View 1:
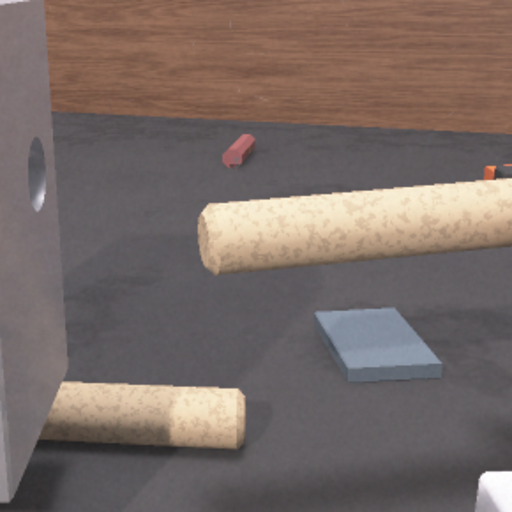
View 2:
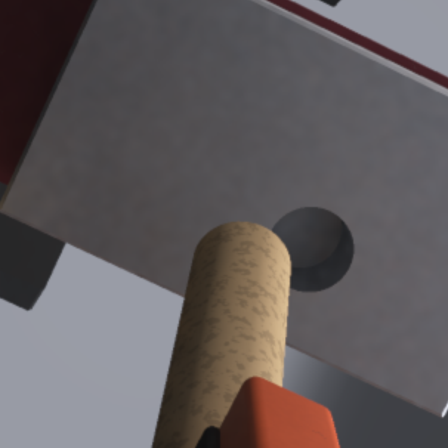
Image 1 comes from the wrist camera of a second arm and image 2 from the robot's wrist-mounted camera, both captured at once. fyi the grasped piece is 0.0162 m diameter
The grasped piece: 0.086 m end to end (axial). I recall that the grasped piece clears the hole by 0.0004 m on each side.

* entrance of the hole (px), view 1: [37, 173]
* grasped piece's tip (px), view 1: [203, 240]
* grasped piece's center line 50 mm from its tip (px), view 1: [411, 221]
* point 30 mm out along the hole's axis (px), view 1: [168, 171]
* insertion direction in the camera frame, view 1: [-0.99, 0.02, 0.12]
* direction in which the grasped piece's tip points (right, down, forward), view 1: [-0.99, 0.08, -0.13]
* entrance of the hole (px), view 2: [310, 249]
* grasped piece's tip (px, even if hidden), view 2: [242, 260]
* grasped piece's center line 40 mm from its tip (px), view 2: [223, 388]
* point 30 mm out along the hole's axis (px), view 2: [326, 288]
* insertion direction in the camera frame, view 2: [0.01, -0.21, 0.98]
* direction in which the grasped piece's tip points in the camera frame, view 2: [0.11, -0.43, 0.89]
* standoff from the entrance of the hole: 37.5 mm
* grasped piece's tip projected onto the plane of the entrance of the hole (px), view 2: [233, 216]
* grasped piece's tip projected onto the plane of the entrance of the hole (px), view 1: [42, 241]
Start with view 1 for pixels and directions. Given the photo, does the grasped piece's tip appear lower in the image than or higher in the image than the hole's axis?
lower
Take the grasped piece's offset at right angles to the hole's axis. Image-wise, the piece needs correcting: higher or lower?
Higher
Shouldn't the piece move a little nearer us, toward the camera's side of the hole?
Yes
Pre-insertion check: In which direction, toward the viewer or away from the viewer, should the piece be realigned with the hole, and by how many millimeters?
Toward the viewer, 4.8 mm
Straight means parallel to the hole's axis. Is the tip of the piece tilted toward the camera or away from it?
toward
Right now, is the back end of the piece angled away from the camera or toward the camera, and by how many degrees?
Away from the camera, 14 degrees
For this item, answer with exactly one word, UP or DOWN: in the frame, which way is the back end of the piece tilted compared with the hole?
UP
